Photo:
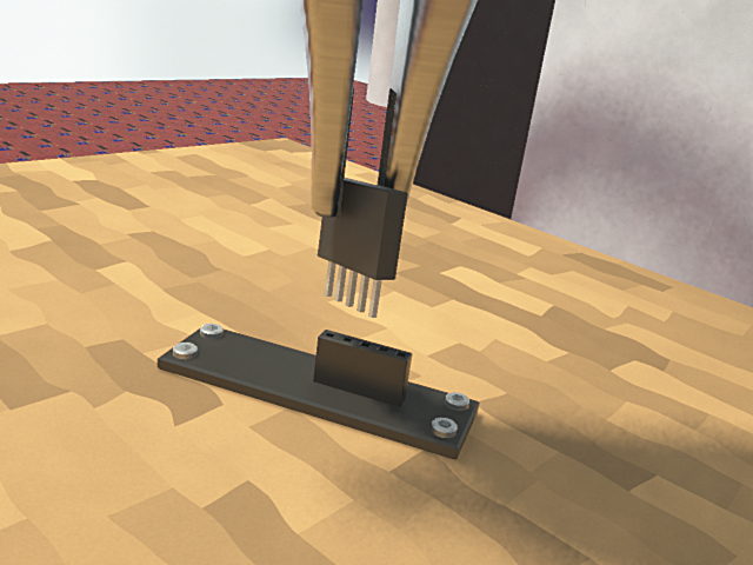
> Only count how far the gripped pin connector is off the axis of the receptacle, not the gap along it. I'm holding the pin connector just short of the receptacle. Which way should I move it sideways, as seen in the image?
Right.

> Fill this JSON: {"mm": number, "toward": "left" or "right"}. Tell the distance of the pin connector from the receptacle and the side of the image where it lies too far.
{"mm": 5.4, "toward": "left"}

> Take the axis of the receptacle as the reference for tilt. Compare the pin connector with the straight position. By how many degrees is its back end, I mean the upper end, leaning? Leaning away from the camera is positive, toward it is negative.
+11°

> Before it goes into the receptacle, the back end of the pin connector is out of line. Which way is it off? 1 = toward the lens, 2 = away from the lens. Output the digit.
2

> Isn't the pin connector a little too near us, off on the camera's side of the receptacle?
Yes
